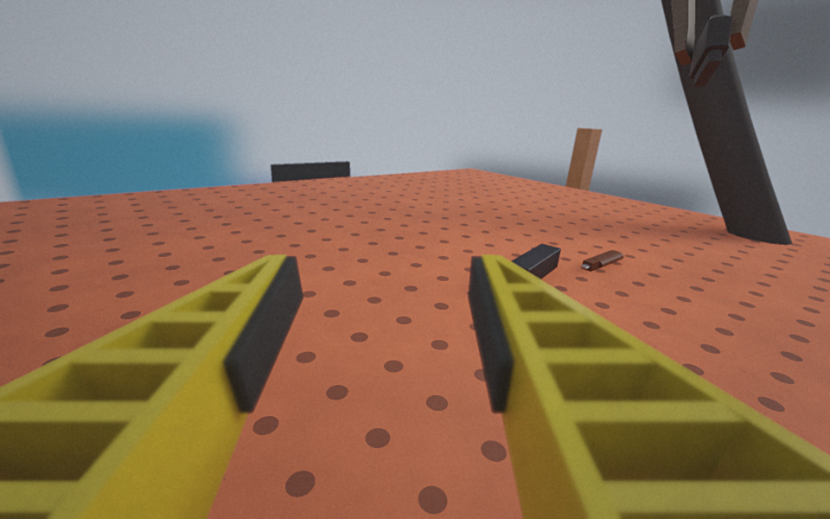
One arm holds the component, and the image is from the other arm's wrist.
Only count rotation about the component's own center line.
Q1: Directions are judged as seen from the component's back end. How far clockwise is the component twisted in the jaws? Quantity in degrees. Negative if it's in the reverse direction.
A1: -28.1
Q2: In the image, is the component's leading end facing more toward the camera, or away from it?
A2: toward
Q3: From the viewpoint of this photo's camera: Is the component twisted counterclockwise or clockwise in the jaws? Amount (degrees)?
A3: clockwise, 28.1°
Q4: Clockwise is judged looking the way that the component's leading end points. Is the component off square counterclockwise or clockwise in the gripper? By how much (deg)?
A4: counterclockwise, 28.1°
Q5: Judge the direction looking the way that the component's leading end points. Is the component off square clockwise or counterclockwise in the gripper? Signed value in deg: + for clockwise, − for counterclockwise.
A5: -28.1
